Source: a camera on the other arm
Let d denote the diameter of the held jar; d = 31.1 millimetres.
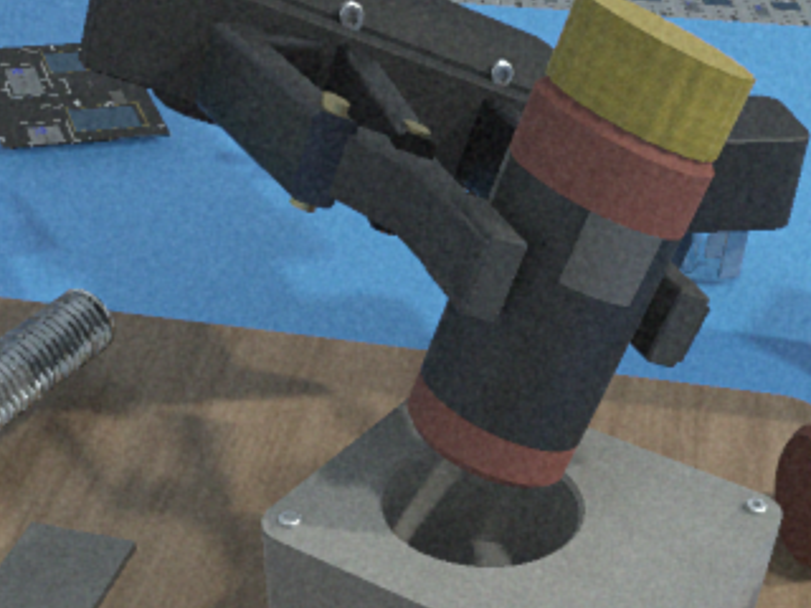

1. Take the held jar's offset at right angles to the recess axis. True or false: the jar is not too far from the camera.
False
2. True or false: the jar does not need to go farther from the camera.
True
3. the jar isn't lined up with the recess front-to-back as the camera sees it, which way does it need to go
forward, toward the camera
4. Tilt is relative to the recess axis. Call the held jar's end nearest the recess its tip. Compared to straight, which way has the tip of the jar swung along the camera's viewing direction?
Toward the camera
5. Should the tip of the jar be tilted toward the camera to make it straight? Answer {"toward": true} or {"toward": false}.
{"toward": false}
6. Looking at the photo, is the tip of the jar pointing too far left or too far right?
It's pointing too far left.
